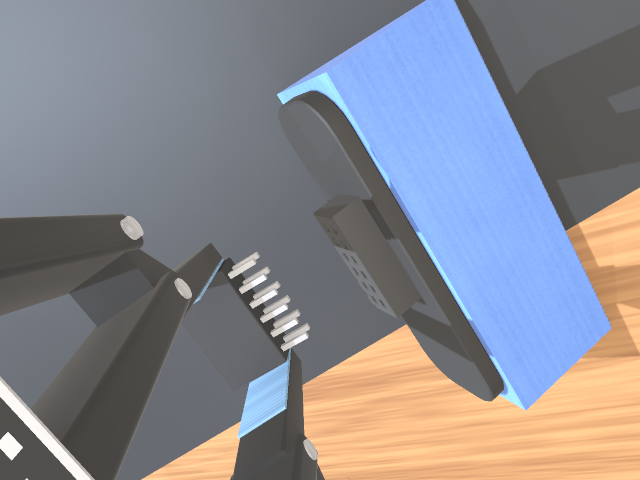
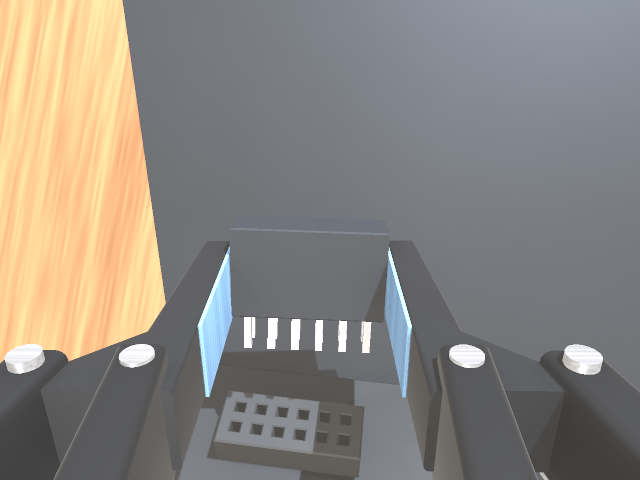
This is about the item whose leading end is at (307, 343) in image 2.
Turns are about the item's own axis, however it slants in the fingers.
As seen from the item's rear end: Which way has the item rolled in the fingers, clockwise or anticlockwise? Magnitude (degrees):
clockwise, 1.1°
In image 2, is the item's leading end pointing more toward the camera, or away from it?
away
